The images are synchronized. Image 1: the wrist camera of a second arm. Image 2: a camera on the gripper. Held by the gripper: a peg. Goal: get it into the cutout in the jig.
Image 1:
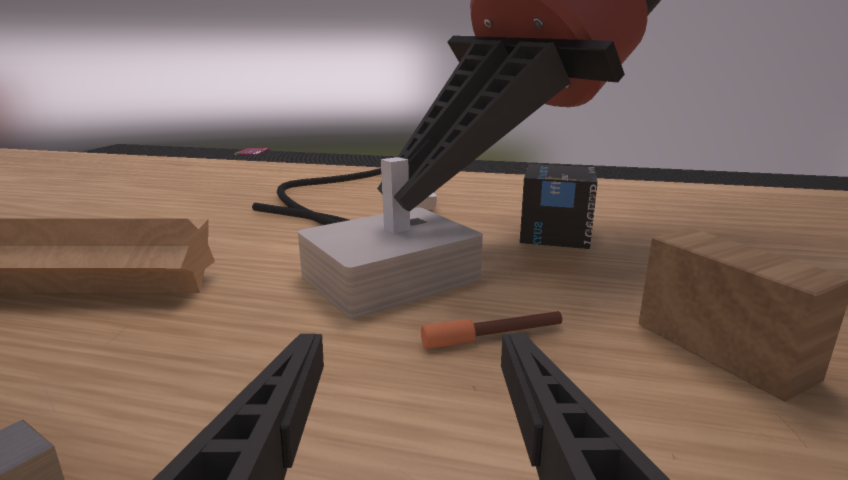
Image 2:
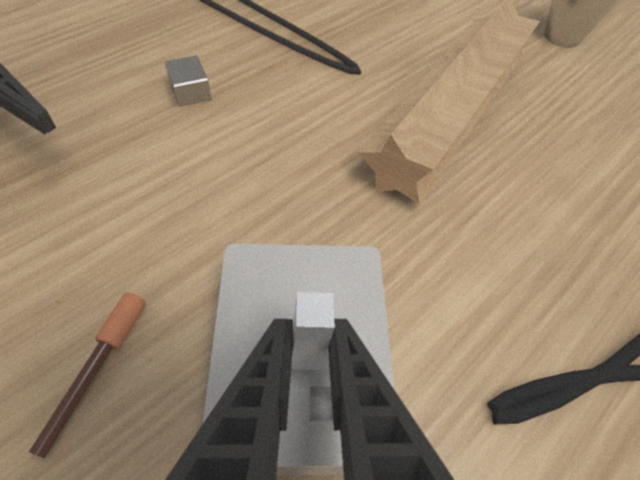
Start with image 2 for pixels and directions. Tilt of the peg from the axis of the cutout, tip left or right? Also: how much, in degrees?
2 degrees left
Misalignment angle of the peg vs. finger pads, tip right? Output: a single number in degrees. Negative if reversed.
-4
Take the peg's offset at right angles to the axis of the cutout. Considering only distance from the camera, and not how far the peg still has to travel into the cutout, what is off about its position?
It is too far from the camera
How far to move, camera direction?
13 mm toward the camera.
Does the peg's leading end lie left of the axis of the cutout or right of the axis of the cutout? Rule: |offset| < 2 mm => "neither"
left
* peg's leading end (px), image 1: [397, 229]
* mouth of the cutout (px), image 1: [415, 221]
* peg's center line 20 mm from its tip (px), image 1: [395, 187]
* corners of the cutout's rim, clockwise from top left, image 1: [402, 220], [417, 217], [428, 222], [412, 225]
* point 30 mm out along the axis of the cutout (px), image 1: [414, 161]
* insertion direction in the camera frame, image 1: [0.00, 0.94, 0.34]
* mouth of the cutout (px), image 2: [326, 403]
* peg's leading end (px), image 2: [306, 354]
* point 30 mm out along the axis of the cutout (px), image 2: [335, 371]
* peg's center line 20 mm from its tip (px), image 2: [311, 329]
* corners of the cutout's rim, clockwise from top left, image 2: [310, 386], [341, 386], [343, 420], [310, 420]
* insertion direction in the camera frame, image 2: [-0.06, 0.55, 0.83]
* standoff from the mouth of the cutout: 0 mm
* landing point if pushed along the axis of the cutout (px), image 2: [306, 355]
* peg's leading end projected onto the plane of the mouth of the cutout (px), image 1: [397, 230]
